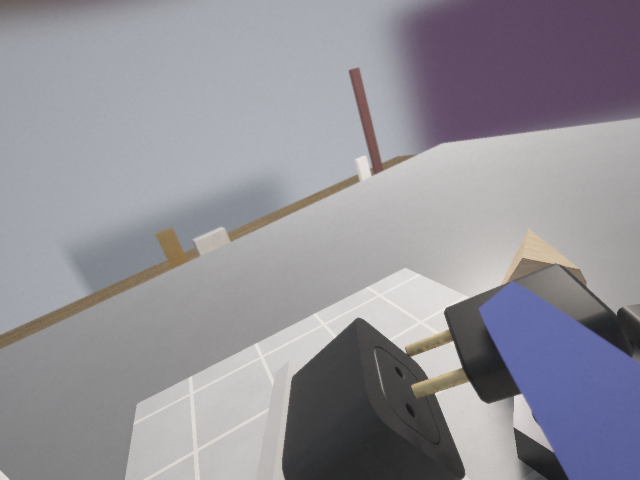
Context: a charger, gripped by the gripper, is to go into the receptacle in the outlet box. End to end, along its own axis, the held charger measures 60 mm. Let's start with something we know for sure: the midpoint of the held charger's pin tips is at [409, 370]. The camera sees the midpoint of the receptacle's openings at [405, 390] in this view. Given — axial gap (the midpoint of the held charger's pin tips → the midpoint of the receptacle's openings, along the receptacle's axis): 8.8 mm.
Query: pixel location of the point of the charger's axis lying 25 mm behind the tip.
[478, 346]
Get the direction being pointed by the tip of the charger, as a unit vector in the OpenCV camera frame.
[-0.84, 0.45, 0.32]
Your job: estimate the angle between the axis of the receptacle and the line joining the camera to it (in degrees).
69°
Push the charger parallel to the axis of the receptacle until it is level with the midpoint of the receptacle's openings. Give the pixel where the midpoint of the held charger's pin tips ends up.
[392, 384]
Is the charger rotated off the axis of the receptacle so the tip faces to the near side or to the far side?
Near side
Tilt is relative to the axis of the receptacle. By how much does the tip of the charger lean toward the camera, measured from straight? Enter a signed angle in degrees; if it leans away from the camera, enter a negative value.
4°
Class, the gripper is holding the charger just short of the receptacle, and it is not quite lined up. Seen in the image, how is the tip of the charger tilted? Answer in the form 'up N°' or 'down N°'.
up 17°
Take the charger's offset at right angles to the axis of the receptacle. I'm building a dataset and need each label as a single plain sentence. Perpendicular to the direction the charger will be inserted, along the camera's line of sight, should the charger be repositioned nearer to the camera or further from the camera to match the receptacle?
It should be repositioned further from the camera.
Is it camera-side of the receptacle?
Yes.
